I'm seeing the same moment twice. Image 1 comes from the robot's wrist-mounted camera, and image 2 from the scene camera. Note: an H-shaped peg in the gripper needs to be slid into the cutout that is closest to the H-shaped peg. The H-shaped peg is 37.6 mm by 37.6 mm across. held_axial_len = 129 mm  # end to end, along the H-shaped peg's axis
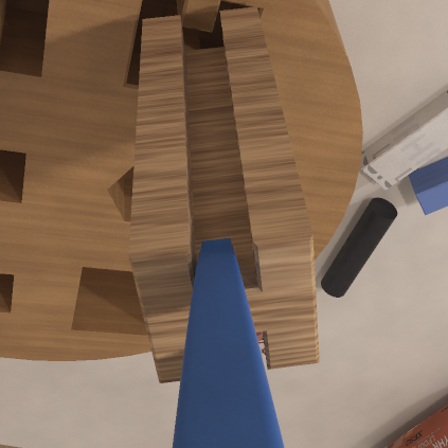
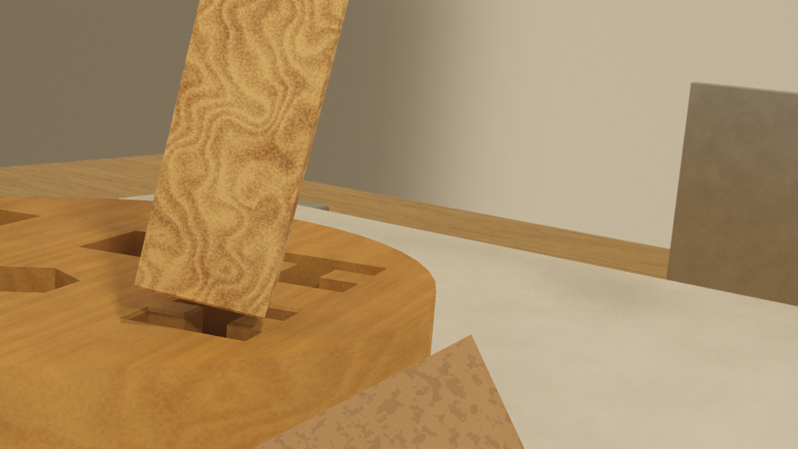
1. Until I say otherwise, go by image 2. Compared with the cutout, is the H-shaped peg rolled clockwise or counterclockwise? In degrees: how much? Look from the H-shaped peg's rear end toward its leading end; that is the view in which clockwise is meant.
counterclockwise, 20°
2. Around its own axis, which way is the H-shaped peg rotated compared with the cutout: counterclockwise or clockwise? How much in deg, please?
counterclockwise, 20°
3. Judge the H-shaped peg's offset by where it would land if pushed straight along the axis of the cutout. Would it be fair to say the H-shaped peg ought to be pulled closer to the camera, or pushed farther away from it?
pushed
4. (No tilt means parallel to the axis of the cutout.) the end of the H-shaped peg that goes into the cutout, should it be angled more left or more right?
right
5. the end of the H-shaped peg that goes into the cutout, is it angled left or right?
left
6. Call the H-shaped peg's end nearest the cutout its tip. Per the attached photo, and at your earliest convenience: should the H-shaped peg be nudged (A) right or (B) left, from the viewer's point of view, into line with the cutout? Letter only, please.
A
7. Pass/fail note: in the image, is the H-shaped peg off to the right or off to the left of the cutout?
Off to the left
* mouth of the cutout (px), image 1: [191, 48]
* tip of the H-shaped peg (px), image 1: [207, 65]
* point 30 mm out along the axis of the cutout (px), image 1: [197, 101]
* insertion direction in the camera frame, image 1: [-0.14, -0.75, 0.64]
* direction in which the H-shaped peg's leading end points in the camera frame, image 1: [-0.11, -0.63, 0.77]
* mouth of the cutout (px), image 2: [215, 313]
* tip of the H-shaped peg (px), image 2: [208, 288]
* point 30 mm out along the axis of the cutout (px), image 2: [220, 216]
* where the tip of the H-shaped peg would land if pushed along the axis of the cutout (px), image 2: [207, 317]
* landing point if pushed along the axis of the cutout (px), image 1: [205, 51]
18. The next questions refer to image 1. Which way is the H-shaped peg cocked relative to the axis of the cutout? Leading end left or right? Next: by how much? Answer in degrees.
right, 1°
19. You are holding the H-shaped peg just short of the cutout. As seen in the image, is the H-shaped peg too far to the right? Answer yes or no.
Yes
